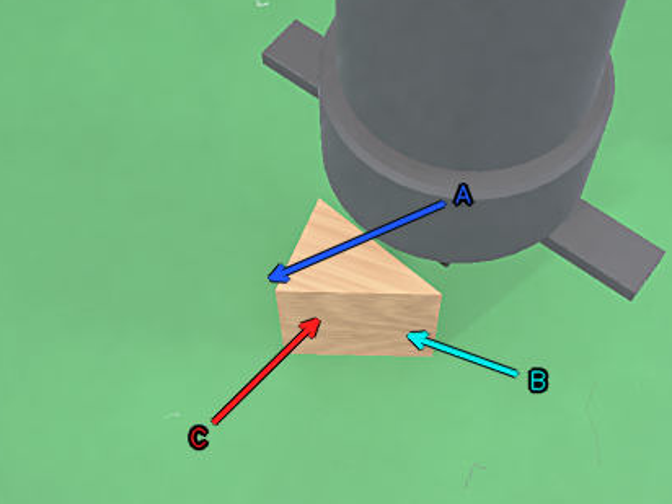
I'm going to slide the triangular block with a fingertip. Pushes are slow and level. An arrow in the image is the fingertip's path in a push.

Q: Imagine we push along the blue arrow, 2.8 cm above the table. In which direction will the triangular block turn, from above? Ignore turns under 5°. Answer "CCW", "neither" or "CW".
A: CCW
